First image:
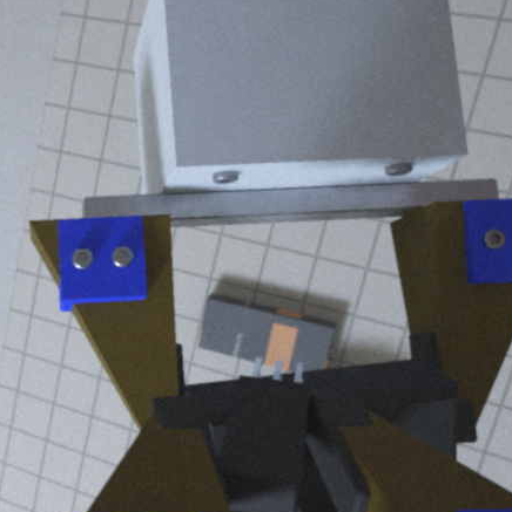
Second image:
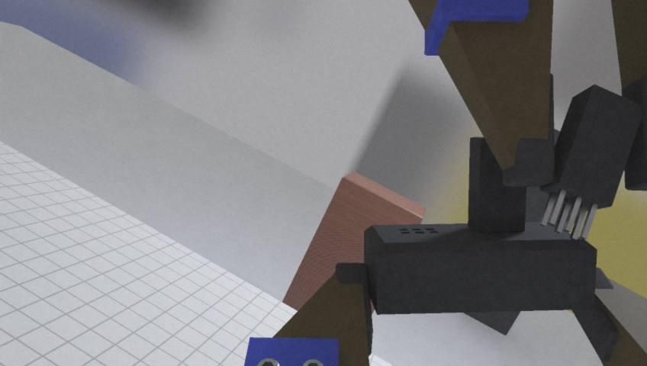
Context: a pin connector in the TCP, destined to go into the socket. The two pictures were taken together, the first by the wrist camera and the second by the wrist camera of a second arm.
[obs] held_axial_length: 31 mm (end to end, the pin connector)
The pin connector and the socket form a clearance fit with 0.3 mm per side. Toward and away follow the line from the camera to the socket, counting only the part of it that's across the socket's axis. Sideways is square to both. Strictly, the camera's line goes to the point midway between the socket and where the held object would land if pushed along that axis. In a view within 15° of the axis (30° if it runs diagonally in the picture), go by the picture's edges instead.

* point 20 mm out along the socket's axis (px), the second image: [419, 150]
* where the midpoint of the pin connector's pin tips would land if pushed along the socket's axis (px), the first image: [271, 361]

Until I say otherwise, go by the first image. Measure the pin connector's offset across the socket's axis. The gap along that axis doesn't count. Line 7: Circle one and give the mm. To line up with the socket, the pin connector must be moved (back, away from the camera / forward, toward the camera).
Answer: Back, away from the camera, 33.8 mm

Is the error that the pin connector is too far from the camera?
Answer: No

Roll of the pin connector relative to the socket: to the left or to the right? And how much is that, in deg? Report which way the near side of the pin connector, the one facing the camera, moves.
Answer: right, 2°
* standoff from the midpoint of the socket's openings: 4.4 mm
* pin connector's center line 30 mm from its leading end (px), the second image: [607, 102]
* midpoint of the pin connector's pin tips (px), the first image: [279, 370]
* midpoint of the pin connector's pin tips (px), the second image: [562, 231]
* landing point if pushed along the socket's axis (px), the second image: [561, 252]

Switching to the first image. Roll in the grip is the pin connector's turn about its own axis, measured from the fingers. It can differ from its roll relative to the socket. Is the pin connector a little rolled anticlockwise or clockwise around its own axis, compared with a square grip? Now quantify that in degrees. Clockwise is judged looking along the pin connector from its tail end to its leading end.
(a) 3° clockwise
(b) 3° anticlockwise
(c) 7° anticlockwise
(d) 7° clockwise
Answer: c

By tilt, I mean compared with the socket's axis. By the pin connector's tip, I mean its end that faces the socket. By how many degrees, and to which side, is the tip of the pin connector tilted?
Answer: 29° to the right

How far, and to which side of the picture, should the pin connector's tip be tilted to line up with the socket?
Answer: 29° to the left
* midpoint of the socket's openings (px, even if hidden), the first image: [399, 464]
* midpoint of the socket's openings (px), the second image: [418, 230]

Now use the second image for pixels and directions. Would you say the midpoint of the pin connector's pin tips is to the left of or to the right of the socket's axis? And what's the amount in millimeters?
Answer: right, 30.8 mm

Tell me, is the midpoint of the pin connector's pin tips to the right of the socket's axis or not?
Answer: yes

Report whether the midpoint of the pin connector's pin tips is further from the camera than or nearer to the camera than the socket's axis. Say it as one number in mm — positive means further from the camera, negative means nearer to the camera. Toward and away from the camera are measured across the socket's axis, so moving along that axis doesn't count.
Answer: -14.5

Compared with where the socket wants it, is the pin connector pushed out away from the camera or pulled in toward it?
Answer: Pulled in
